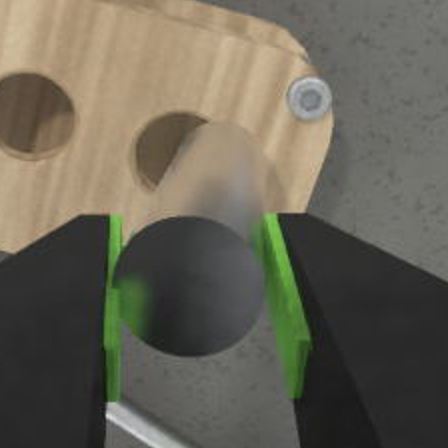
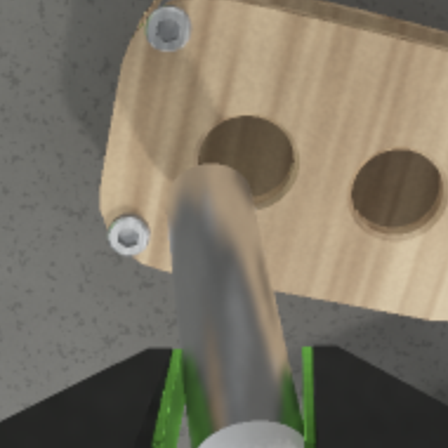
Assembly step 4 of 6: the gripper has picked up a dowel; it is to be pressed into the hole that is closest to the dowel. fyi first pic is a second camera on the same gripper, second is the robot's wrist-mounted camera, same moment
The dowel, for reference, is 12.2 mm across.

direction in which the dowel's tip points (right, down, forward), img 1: [0.15, -0.12, 0.98]
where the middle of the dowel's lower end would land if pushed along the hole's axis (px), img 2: [210, 181]
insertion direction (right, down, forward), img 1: [0.06, -0.32, 0.95]
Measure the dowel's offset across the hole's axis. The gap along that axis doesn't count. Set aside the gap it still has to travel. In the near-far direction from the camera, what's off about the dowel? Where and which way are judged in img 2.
It's too far from the camera.
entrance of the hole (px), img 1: [181, 159]
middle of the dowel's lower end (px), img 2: [208, 200]
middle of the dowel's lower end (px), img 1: [220, 164]
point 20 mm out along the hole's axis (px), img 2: [248, 217]
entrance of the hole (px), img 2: [246, 162]
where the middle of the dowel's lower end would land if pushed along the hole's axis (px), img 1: [218, 143]
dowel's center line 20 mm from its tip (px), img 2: [223, 290]
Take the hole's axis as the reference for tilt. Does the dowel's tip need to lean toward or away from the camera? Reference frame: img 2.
It needs to lean away from the camera.
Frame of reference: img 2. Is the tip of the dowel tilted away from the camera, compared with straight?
No
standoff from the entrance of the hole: 7.4 mm
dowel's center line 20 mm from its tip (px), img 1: [211, 201]
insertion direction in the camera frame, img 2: [-0.08, -0.56, 0.83]
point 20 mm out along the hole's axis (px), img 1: [179, 223]
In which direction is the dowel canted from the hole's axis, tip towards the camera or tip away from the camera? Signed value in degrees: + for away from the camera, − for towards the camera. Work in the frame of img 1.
+12
